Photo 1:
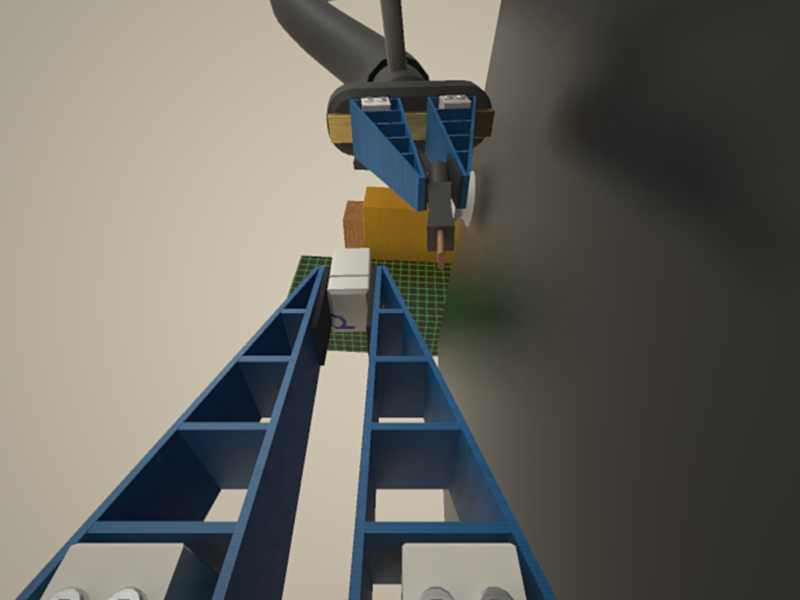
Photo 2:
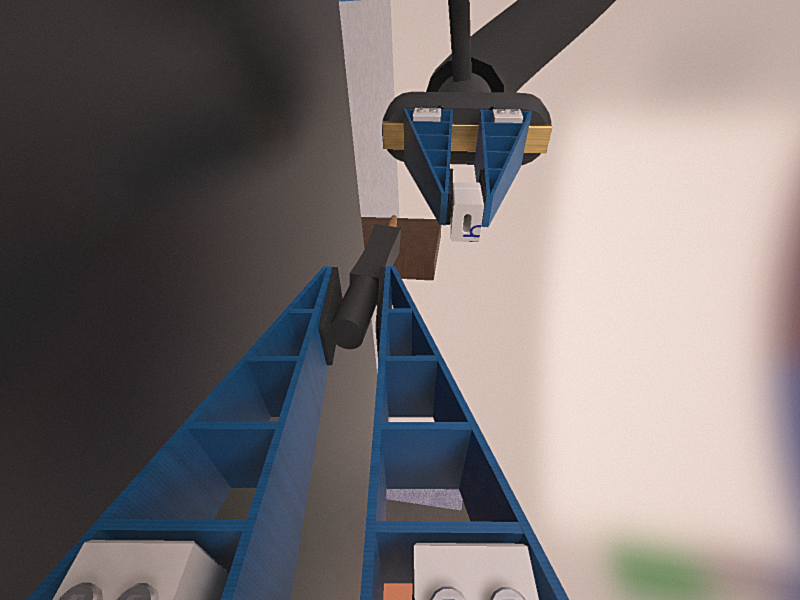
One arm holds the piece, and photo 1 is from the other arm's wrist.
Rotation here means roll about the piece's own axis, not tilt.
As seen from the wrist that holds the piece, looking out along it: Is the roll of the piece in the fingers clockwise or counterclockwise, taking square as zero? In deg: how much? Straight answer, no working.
5° clockwise
